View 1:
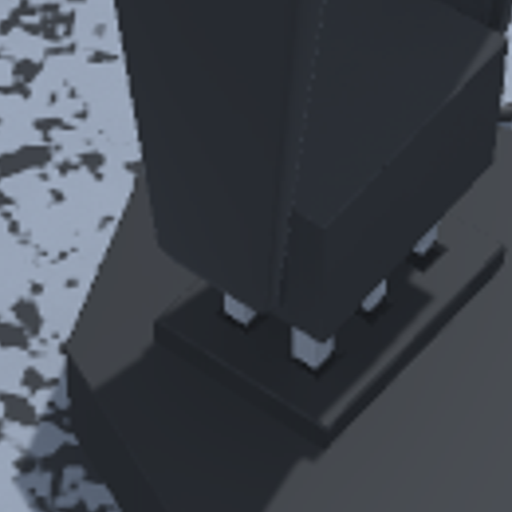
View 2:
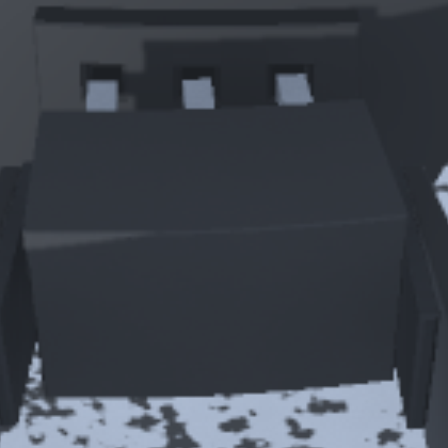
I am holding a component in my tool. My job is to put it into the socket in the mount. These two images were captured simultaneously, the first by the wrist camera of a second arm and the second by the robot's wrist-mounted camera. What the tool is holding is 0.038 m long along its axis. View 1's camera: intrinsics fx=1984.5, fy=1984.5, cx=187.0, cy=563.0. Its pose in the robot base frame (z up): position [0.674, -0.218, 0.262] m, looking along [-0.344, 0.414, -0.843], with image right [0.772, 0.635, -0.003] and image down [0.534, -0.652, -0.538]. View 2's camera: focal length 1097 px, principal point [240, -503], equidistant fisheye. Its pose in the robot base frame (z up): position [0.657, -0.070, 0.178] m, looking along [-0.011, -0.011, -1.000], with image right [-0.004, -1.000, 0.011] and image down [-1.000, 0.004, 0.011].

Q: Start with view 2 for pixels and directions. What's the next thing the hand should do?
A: Swing the component's tail end 4 deg to the left, pivoting on its leading end. Then guide it straight in.
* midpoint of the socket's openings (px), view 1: [332, 281]
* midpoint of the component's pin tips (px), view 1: [331, 274]
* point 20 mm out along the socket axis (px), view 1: [341, 179]
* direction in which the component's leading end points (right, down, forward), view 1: [0.05, 0.48, 0.87]
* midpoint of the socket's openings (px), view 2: [197, 121]
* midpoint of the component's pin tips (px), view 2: [198, 128]
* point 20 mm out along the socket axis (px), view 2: [193, 211]
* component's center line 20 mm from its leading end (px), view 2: [207, 218]
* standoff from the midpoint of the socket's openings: 1.2 mm
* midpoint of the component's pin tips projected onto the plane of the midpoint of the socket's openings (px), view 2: [198, 123]
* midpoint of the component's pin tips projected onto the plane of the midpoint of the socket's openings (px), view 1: [331, 280]
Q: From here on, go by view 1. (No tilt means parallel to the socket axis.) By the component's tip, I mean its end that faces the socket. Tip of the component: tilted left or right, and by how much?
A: Right by 2°
